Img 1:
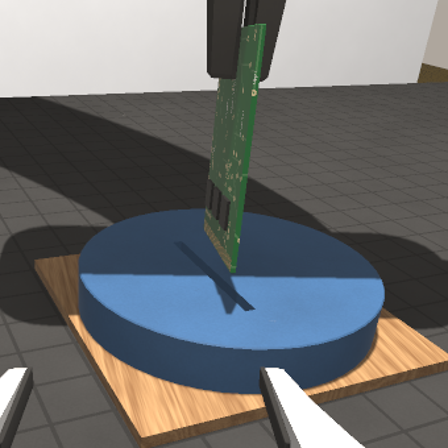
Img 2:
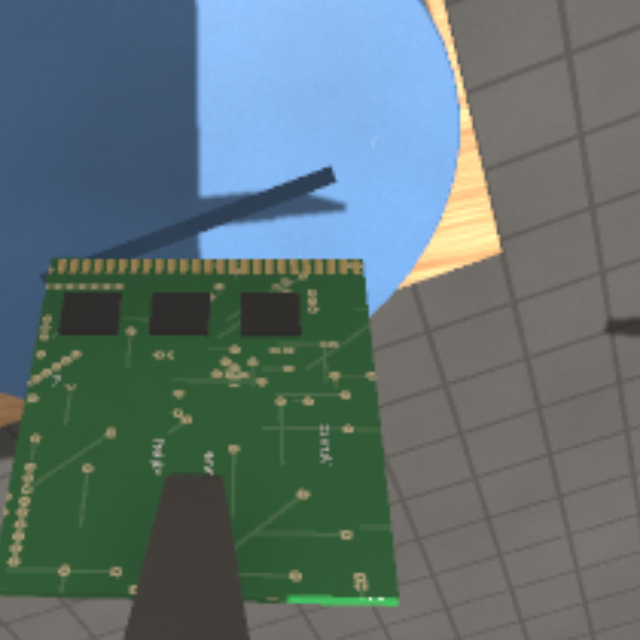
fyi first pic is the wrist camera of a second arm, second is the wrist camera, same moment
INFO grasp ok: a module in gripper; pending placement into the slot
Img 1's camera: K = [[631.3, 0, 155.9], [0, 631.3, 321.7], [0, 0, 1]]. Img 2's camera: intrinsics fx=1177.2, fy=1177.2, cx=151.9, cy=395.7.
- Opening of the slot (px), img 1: [210, 272]
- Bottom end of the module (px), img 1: [217, 249]
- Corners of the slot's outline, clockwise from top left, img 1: [172, 242], [181, 241], [255, 309], [245, 311]
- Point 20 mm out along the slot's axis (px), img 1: [216, 218]
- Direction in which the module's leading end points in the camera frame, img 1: [-0.07, 0.92, 0.38]
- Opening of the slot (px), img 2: [184, 229]
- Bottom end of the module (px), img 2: [205, 261]
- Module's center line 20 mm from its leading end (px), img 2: [202, 344]
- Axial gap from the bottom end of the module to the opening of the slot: 10 mm
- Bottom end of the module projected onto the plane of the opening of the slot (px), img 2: [198, 223]
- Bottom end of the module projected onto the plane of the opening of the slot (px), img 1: [214, 276]
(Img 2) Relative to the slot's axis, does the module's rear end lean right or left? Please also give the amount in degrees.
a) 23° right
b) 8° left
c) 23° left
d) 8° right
b
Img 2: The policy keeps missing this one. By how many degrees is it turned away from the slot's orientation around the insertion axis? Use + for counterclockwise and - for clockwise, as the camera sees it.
-19°
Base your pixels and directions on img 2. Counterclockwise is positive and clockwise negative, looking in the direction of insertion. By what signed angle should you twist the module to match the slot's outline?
+19°
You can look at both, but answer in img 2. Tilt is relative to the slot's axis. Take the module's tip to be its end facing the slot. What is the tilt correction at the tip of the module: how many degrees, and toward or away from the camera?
3° toward the camera
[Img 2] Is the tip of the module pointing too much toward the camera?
No
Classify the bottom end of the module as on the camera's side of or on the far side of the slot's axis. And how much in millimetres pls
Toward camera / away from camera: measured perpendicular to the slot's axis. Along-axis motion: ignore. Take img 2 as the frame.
1 mm to the camera's side
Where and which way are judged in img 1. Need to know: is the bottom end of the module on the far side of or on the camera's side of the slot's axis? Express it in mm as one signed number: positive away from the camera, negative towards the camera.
-2
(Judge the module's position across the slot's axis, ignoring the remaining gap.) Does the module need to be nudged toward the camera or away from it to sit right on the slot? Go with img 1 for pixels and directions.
Away from it
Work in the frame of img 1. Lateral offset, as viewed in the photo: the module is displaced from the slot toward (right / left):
Right
